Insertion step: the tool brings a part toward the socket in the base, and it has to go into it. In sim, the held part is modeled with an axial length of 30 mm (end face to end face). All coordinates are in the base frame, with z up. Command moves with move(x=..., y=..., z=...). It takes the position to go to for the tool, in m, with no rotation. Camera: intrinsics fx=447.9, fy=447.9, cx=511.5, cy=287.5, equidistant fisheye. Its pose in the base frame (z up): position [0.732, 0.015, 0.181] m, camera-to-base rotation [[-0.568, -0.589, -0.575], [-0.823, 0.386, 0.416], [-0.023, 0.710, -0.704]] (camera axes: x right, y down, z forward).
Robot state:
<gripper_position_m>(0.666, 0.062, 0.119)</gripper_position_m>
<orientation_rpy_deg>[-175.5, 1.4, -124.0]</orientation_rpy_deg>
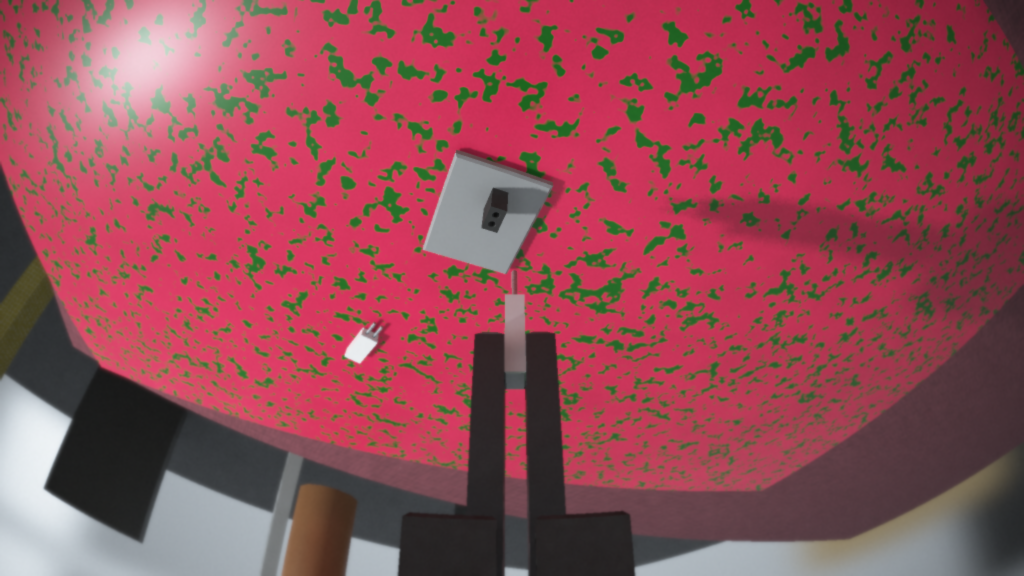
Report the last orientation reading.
[-175.5, 1.4, -124.0]
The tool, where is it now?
(0.666, 0.062, 0.119)
